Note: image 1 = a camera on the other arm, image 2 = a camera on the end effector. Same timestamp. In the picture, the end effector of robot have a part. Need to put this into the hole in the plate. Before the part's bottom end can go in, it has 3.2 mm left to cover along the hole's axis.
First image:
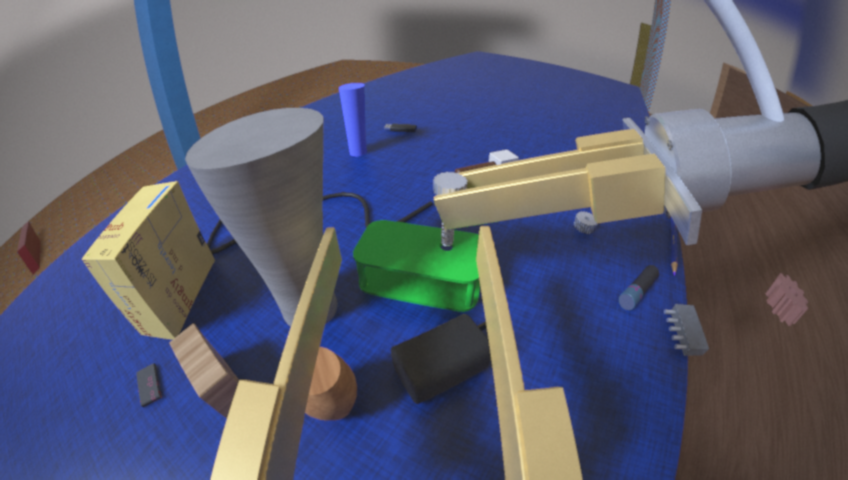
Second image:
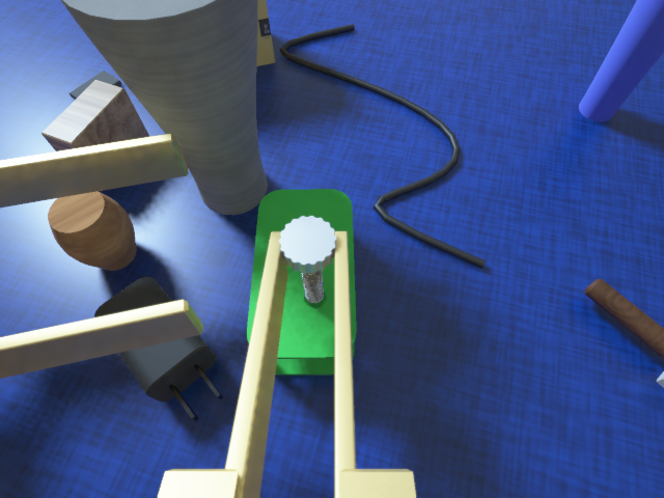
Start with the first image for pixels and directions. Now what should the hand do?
It's lined up and straight, so push it straight in.
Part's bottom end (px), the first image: (447, 242)
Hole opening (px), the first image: (447, 245)
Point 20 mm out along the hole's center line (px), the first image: (448, 221)
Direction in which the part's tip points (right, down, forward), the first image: [0.00, 0.76, 0.65]
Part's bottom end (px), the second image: (314, 294)
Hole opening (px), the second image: (315, 297)
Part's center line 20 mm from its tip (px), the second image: (312, 274)
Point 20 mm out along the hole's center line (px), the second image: (312, 278)
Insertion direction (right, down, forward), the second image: [0.01, 0.49, 0.87]
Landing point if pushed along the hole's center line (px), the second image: (314, 297)
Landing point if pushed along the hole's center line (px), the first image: (446, 246)
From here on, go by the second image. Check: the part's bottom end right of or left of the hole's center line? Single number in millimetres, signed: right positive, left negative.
-0.1
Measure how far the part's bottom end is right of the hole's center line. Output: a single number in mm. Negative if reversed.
-0.1
